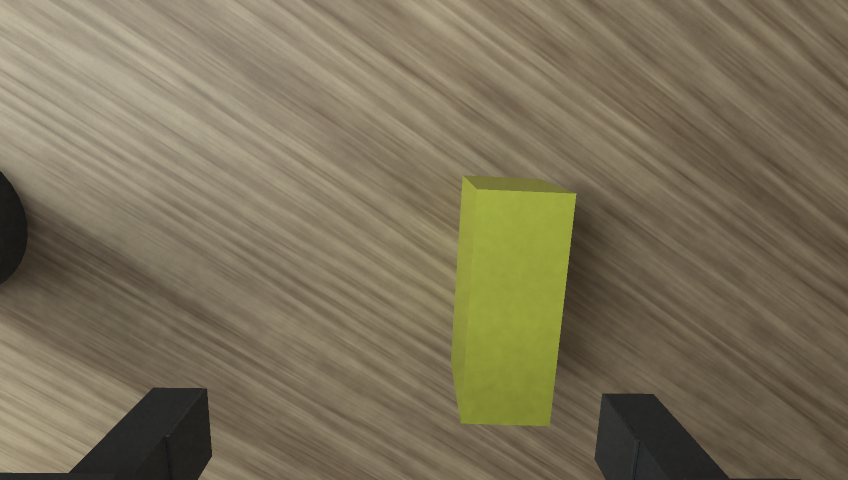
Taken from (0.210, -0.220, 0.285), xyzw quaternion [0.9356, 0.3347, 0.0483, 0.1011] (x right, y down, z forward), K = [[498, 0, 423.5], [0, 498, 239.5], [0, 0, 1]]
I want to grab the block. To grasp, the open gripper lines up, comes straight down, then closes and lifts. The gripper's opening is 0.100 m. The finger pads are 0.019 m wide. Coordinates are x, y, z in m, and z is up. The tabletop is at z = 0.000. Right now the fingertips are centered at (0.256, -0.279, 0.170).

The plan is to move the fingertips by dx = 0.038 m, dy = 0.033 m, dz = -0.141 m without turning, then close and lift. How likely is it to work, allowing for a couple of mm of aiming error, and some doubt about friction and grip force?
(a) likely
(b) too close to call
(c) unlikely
a
